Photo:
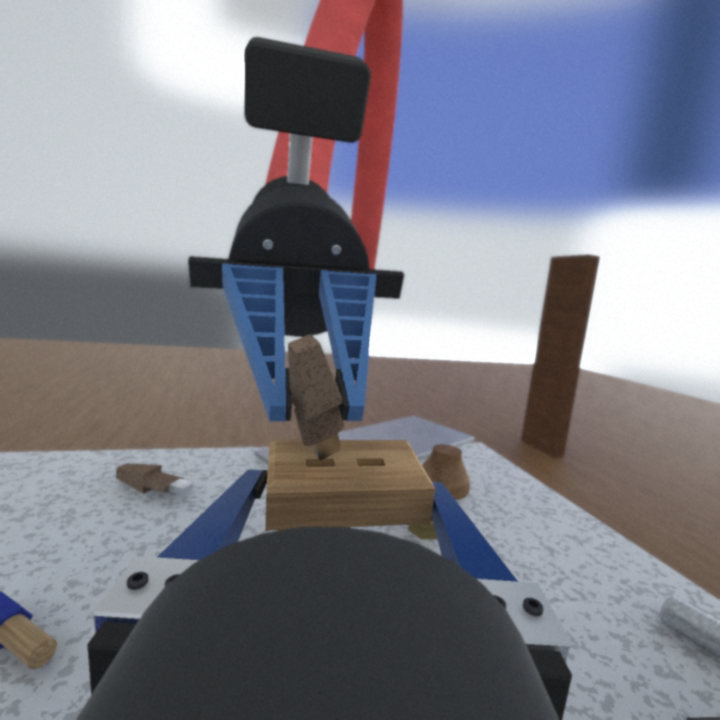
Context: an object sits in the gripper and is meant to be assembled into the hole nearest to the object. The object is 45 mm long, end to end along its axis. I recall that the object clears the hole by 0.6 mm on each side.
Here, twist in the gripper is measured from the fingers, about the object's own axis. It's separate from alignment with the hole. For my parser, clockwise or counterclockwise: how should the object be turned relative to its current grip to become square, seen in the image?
clockwise
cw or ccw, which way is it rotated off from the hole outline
ccw
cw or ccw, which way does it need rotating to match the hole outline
cw
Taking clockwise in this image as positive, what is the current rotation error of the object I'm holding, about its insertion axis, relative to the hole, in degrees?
-21°
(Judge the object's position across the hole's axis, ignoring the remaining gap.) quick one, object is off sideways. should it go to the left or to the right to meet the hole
to the left
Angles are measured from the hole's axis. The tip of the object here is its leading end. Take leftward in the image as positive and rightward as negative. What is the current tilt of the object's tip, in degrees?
-12°
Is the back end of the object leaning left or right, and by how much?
Left, 12°
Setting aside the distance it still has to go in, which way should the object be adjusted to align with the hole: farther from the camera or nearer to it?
Nearer
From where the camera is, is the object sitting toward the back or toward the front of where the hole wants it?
back
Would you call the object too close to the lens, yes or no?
No
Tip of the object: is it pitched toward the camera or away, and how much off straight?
Away, 17°
